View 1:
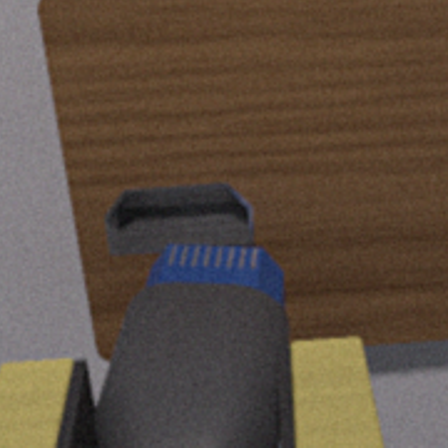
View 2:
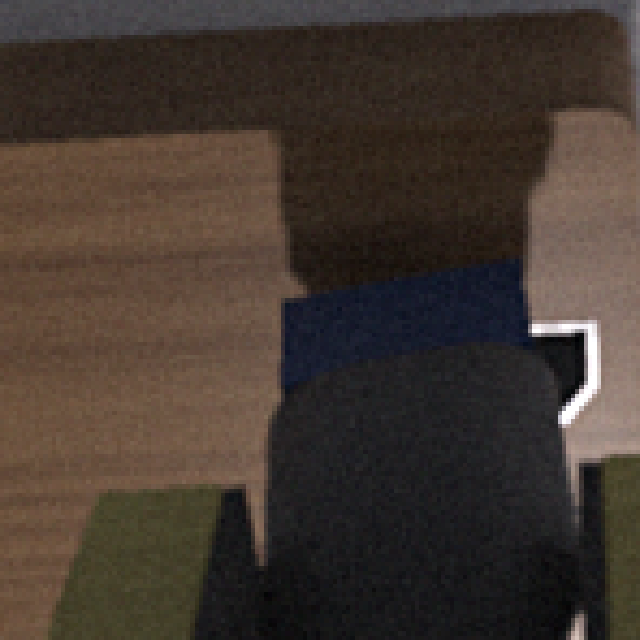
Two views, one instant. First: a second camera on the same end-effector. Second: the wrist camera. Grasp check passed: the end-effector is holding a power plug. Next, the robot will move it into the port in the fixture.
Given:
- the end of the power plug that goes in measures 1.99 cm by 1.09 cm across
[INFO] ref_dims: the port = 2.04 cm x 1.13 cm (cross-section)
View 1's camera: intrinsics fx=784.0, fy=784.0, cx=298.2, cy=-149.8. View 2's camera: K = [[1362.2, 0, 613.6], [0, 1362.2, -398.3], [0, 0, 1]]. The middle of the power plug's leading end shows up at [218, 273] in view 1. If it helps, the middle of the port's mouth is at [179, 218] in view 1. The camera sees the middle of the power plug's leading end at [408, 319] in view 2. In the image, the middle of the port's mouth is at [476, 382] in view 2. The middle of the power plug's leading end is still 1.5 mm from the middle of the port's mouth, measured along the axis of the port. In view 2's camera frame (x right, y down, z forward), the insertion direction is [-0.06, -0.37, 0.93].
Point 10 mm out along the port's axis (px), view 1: [173, 278]
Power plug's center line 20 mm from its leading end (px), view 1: [191, 404]
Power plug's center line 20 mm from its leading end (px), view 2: [423, 564]
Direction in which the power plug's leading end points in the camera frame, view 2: [-0.19, -0.42, 0.89]
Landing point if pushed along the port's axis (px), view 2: [410, 305]
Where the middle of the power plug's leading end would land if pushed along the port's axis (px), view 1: [218, 265]
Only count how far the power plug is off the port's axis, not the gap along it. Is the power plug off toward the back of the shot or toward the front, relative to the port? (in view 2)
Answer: Toward the front
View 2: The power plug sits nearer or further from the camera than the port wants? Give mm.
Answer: Nearer, 9.1 mm.
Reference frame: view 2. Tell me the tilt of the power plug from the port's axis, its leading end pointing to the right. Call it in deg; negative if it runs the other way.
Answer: -8
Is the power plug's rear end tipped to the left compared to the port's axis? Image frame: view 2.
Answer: No
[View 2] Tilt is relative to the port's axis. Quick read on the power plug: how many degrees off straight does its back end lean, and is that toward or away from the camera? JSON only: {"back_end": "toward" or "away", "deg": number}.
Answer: {"back_end": "away", "deg": 3}
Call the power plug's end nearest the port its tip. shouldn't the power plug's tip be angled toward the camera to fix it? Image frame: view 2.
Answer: no
